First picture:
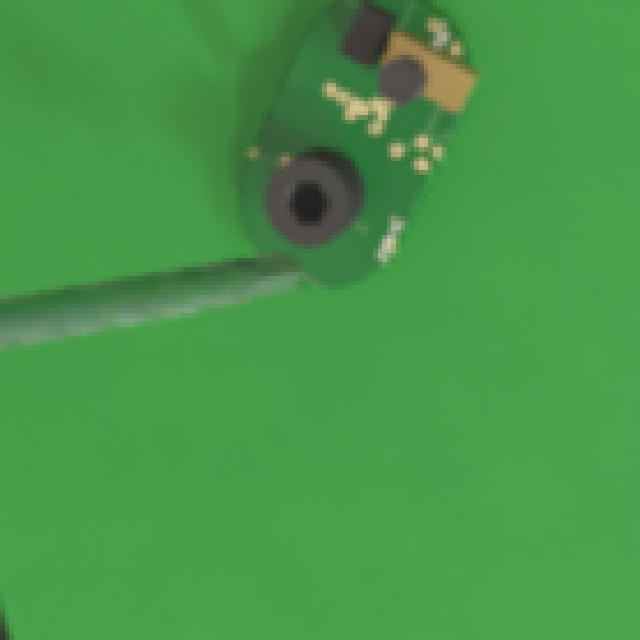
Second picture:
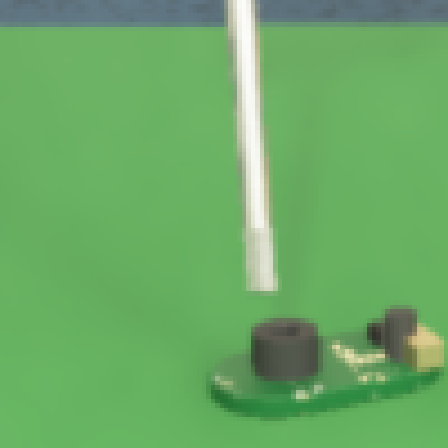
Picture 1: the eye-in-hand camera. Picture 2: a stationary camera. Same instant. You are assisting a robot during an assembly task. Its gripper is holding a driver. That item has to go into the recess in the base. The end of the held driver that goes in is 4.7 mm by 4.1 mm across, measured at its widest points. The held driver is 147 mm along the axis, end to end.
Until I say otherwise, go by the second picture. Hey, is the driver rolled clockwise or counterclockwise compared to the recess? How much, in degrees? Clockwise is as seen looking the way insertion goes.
Hard to tell from this view: somewhere between 9° clockwise and 21° counterclockwise. A closer look or another angle would help.
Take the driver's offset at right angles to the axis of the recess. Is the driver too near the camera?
Yes
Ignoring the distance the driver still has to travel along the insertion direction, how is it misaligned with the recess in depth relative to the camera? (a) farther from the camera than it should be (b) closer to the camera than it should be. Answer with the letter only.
b
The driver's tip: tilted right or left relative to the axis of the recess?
Right
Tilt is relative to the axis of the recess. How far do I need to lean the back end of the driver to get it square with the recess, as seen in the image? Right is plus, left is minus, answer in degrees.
3°
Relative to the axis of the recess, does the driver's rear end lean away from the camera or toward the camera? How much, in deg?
Away, 13°
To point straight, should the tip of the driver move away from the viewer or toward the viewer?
away
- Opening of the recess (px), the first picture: (306, 203)
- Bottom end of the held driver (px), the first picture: (285, 270)
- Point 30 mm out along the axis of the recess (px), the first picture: (211, 268)
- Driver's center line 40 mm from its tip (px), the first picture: (78, 309)
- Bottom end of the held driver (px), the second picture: (262, 292)
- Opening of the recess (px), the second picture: (285, 329)
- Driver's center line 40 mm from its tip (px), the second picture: (243, 30)
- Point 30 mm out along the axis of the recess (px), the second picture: (281, 146)
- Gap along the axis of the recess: 8.3 mm
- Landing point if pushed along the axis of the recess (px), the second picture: (263, 341)
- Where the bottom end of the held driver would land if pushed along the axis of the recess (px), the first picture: (309, 253)
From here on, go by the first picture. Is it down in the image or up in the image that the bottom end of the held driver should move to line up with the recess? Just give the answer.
Up
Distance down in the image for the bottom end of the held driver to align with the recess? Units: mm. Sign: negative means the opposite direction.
-6.0
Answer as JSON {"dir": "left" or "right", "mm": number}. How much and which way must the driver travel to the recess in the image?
{"dir": "left", "mm": 1.0}
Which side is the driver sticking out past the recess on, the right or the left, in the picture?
right
